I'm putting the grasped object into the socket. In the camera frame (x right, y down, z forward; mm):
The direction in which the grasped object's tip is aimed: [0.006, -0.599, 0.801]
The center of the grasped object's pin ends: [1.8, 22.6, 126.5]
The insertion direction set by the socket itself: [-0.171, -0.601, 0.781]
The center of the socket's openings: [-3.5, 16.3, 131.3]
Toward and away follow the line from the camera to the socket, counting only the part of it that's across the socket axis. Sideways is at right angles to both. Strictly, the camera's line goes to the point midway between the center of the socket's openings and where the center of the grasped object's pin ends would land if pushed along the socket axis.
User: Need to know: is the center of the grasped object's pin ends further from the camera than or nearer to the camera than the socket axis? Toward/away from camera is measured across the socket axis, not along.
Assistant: further
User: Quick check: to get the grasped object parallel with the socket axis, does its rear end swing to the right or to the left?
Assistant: right
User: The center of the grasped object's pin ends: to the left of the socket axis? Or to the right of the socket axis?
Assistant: right
